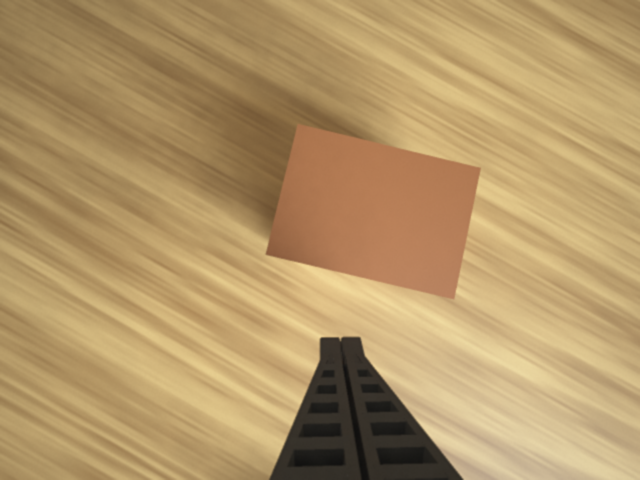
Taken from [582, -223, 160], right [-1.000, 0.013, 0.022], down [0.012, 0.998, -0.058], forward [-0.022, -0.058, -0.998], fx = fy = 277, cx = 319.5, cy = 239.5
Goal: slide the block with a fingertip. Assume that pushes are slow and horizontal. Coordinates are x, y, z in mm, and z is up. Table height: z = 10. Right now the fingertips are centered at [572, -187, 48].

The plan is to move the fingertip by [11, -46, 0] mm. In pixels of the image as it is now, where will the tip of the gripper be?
[310, 233]

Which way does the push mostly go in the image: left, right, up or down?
up

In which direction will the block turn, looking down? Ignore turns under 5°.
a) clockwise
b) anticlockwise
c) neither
a

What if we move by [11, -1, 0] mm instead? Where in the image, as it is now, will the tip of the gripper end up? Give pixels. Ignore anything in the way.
[310, 346]

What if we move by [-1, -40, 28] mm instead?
[350, 244]

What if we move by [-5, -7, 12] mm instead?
[356, 336]

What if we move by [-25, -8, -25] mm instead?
[385, 313]

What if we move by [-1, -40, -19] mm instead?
[336, 247]

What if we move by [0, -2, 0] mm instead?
[339, 341]
